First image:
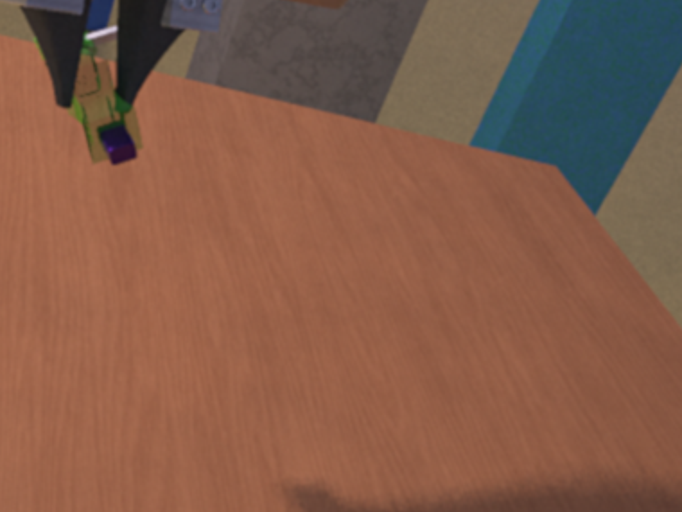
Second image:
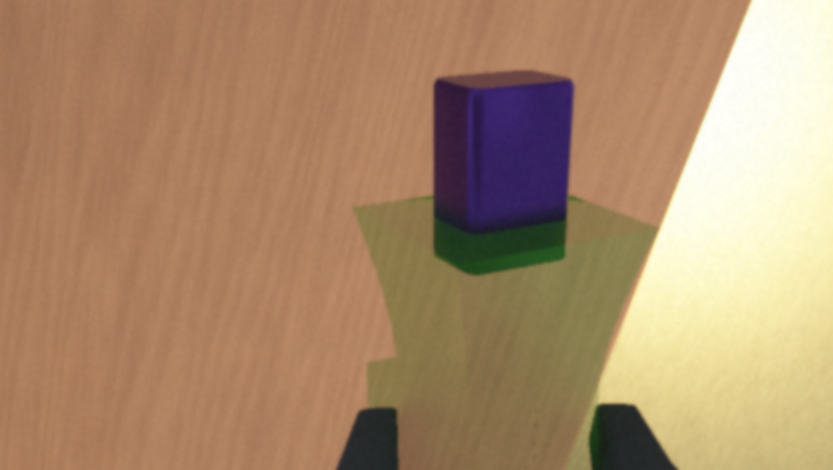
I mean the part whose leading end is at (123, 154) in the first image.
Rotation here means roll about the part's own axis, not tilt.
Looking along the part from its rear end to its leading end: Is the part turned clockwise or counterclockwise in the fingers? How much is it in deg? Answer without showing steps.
27° clockwise

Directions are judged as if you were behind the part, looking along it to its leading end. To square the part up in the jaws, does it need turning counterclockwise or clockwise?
counterclockwise

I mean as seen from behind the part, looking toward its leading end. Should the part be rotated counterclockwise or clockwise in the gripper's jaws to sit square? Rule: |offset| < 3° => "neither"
counterclockwise

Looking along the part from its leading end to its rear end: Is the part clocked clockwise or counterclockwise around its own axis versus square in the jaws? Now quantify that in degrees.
27° counterclockwise
